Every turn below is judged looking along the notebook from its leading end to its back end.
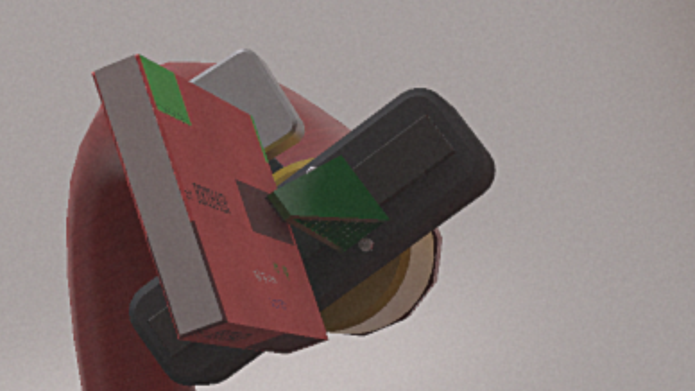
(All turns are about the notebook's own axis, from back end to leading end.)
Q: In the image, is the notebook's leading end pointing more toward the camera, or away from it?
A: Toward

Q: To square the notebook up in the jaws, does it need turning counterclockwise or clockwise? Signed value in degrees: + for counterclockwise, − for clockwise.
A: 16.8

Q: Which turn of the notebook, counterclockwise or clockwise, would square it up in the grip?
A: Counterclockwise
